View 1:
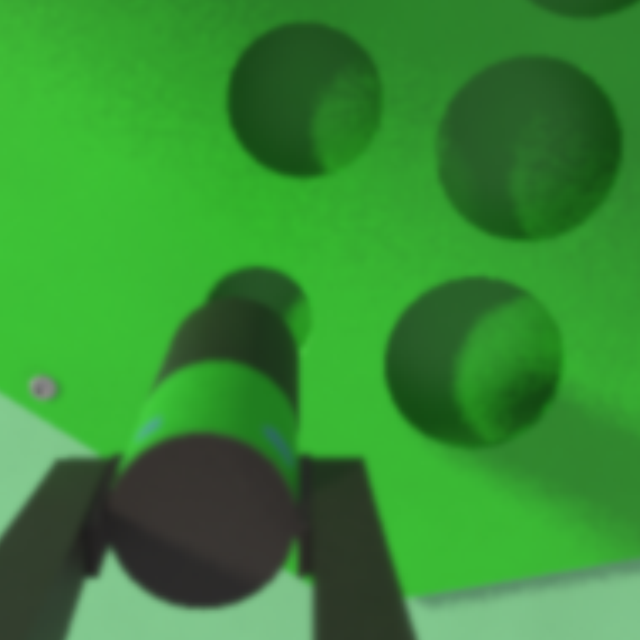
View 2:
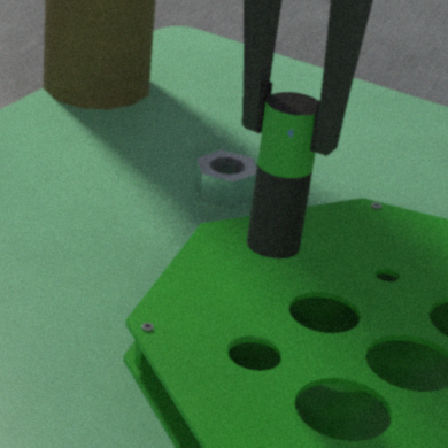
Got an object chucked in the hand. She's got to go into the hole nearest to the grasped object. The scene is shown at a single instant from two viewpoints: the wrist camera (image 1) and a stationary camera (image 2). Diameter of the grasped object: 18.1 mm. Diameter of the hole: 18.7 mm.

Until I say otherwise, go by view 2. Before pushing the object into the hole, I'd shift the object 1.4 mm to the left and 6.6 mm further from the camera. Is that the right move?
Not yet. That move goes the wrong way. Shift the object 1.4 mm to the left and 6.6 mm nearer to the camera. Then push it straight in.
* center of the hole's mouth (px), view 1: (258, 320)
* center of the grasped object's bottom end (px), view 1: (234, 360)
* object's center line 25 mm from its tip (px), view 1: (221, 422)
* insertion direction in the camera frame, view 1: [-0.02, -0.22, 0.97]
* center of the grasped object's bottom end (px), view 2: (273, 244)
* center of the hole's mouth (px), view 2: (255, 352)
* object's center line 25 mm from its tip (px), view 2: (283, 179)
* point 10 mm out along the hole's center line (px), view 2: (258, 329)
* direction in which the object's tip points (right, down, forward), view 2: [-0.06, 0.88, 0.46]
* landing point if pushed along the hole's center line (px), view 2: (260, 342)
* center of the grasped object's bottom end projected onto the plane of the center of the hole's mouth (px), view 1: (249, 282)
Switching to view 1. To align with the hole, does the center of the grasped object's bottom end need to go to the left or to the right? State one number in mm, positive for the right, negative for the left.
2.6
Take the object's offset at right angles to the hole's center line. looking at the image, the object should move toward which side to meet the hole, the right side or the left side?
the right side
